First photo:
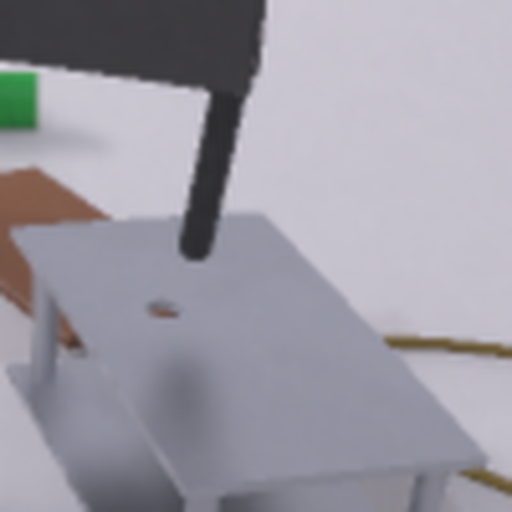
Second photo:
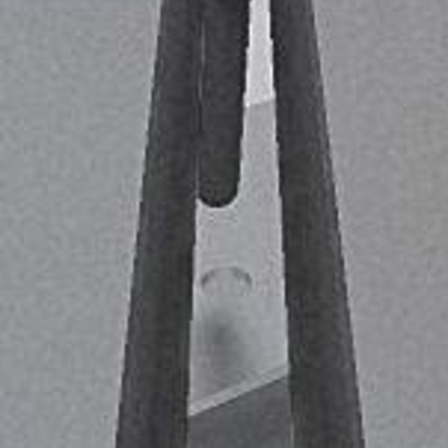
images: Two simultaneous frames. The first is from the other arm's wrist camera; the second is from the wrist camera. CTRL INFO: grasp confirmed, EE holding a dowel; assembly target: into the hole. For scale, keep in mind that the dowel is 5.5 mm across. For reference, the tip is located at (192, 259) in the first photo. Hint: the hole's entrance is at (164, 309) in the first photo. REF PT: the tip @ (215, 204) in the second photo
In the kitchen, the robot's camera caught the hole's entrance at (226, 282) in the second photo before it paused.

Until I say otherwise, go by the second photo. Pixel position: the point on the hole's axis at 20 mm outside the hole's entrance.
(224, 148)
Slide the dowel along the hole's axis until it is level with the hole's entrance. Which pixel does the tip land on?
(216, 263)
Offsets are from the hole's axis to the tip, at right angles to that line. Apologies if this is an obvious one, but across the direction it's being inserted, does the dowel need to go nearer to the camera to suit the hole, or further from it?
nearer
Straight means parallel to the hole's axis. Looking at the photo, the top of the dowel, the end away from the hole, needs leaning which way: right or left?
left
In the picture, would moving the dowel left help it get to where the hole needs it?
No
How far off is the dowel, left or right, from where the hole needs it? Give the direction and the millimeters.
1 mm left
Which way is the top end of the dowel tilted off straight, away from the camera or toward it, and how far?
Away from the camera, 6 degrees
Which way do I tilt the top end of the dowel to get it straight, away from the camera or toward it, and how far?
Toward the camera, 6 degrees
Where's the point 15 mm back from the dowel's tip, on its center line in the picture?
(221, 92)
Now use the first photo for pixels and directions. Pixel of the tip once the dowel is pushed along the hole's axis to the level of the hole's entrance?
(187, 309)
